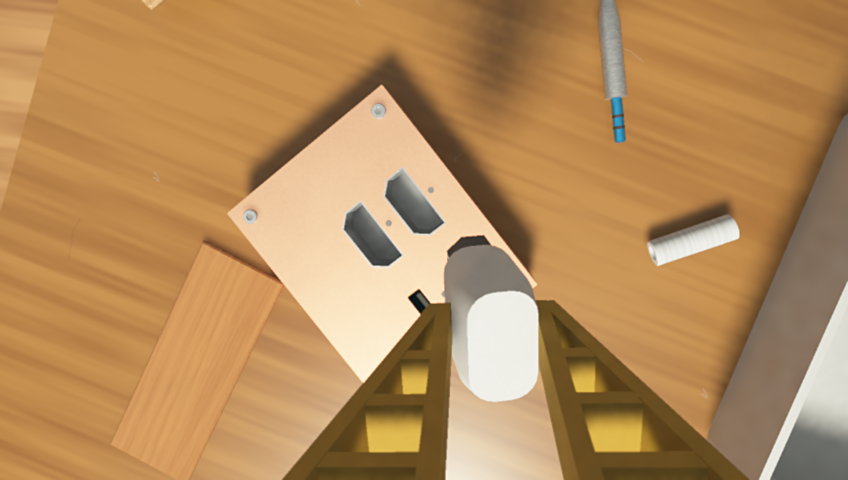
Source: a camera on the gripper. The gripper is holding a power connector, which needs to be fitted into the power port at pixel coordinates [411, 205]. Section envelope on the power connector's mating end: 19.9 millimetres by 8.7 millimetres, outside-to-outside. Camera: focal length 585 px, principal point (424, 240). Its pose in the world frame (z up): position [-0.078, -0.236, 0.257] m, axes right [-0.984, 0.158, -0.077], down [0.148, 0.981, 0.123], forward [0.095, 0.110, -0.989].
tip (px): (466, 277)
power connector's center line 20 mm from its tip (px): (484, 312)
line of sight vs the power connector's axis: 23°
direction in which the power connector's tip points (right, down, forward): [-0.11, -0.29, 0.95]
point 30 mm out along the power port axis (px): (399, 213)
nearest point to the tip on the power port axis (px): (393, 217)
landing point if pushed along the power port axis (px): (467, 250)
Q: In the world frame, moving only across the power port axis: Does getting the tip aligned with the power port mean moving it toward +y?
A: no
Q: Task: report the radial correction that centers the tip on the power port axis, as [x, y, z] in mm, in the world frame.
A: [14.6, -16.3, 0.0]
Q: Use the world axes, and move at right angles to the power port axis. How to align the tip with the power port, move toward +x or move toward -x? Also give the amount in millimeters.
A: 14.6 mm +x
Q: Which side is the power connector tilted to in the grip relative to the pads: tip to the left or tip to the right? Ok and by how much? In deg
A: 11° left
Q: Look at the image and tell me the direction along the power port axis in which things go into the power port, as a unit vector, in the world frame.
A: [0.00, 0.00, -1.00]
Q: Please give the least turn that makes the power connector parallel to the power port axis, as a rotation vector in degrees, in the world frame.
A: [12, 9, 0]
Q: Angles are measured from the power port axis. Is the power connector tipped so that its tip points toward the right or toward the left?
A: Its tip points toward the left.
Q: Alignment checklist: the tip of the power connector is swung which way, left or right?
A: left
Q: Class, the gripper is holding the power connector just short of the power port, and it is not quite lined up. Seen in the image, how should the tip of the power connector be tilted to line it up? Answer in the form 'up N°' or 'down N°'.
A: down 10°
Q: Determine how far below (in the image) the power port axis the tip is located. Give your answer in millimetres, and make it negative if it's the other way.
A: 13.7
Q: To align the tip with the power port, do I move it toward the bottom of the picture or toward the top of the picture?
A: up
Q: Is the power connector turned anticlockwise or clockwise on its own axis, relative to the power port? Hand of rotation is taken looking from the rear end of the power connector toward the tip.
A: clockwise
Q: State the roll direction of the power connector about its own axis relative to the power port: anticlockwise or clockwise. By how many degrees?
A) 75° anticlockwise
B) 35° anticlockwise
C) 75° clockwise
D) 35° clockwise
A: D
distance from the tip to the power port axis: 21.8 mm
